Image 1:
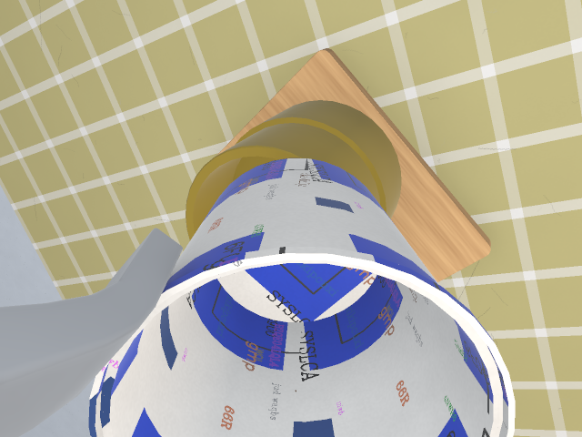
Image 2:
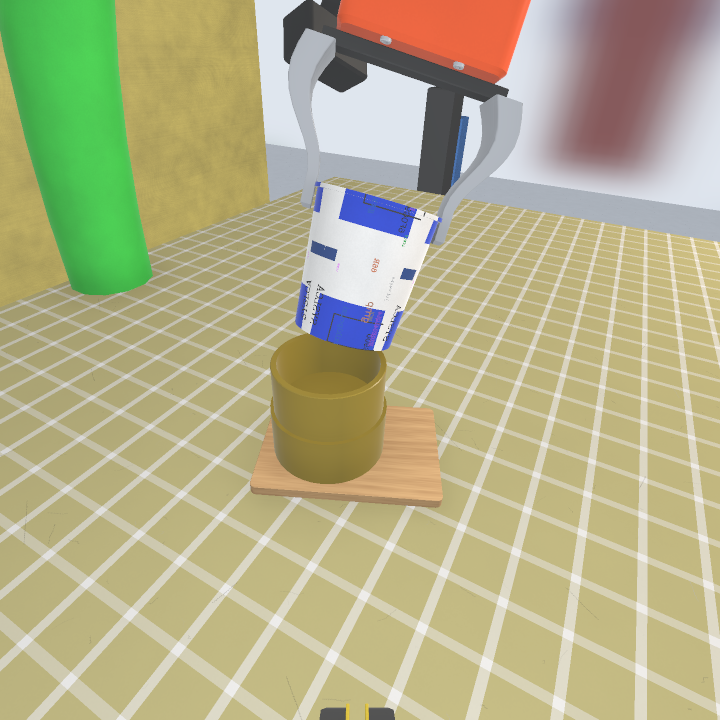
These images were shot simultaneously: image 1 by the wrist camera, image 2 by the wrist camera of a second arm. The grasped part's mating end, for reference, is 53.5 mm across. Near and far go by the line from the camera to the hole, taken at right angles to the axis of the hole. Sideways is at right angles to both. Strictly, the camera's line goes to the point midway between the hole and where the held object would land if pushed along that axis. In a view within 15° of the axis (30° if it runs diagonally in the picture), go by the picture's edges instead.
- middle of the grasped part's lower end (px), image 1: (296, 246)
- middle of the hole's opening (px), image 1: (267, 238)
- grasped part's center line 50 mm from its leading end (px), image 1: (299, 357)
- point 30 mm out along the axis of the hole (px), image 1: (221, 287)
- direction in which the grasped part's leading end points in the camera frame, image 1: [0.00, -0.38, 0.93]
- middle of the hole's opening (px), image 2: (328, 360)
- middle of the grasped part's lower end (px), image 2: (343, 332)
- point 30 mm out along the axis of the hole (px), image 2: (328, 311)
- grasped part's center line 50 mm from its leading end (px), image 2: (368, 241)
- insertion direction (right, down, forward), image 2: [-0.03, 0.82, 0.57]
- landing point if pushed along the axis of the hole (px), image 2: (342, 347)
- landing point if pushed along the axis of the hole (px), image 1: (308, 231)

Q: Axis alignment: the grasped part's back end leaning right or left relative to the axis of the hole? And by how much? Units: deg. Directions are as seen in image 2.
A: right, 14 deg

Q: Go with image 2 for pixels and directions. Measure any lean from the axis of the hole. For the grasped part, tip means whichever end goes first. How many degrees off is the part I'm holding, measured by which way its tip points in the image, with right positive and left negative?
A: -14°

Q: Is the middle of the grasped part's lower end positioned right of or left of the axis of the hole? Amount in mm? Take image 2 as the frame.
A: right, 8 mm

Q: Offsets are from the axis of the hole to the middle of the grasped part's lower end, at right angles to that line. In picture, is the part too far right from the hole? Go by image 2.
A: Yes

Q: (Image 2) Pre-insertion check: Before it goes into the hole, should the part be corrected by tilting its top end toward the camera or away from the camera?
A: Its top end should be tilted 17° toward the camera.

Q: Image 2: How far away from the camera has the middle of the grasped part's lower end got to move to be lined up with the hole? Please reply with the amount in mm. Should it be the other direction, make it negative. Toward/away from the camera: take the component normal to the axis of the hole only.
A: -13

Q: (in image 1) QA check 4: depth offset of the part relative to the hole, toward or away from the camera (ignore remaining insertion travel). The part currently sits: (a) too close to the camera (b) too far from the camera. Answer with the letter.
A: a

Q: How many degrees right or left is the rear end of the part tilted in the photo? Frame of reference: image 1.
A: 15° right.

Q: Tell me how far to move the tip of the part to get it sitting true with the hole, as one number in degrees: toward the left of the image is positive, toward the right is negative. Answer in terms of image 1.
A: -15°
